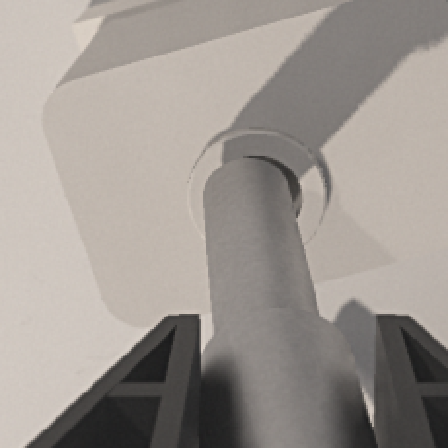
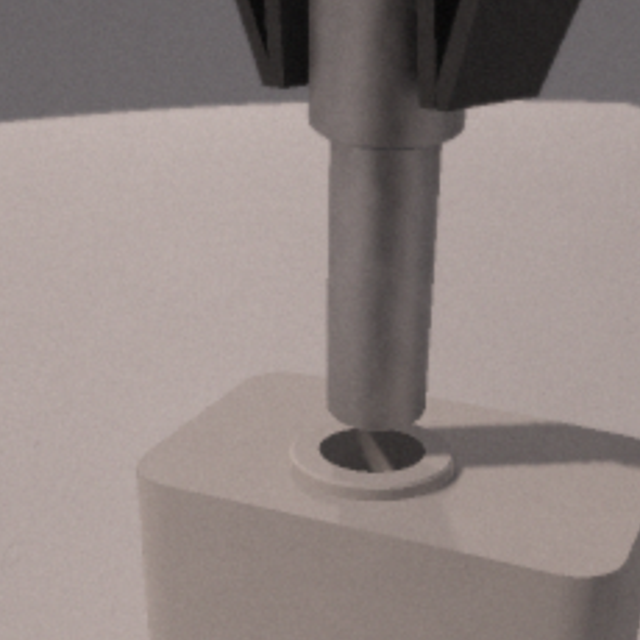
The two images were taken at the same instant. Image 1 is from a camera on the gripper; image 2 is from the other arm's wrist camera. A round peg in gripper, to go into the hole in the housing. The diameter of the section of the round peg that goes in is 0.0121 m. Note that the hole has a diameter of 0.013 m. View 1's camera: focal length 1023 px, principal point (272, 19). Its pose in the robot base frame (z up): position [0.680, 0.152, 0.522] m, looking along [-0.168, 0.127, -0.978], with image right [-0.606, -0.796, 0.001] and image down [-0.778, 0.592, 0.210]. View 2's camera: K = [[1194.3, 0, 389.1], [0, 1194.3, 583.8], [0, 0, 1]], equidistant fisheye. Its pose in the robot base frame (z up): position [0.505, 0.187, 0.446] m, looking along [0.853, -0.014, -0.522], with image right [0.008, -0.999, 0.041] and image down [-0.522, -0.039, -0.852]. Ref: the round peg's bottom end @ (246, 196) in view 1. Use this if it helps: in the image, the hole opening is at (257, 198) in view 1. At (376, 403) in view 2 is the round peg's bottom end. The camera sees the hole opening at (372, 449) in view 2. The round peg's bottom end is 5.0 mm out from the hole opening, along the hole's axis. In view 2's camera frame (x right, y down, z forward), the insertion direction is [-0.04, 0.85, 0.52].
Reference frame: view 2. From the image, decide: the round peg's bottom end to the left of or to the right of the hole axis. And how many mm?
0.3 mm right

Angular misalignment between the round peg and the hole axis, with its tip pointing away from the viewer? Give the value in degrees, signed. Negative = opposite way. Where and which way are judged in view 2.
10

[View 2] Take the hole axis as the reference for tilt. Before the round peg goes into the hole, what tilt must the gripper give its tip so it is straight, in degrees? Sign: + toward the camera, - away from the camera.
+10°

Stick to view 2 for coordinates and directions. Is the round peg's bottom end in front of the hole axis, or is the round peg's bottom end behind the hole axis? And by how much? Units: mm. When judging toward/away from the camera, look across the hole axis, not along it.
2.7 mm behind

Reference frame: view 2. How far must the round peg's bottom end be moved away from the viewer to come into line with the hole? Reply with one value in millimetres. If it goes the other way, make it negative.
-2.7

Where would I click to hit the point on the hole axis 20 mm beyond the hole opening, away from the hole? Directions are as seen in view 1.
(254, 260)

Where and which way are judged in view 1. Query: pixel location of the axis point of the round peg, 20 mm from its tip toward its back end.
(260, 281)

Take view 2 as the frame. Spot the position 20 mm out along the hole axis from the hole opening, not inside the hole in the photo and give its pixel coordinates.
(378, 293)

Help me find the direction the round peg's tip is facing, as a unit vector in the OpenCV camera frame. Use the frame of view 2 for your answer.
[-0.04, 0.75, 0.67]

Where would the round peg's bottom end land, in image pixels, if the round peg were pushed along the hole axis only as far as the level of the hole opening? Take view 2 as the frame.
(374, 440)

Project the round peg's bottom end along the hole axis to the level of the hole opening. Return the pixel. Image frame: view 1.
(247, 183)

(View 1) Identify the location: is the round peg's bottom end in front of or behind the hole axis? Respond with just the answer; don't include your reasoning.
in front

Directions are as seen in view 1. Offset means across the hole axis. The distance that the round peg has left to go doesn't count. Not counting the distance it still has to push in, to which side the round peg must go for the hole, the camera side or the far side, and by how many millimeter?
To the far side, 2.2 mm.
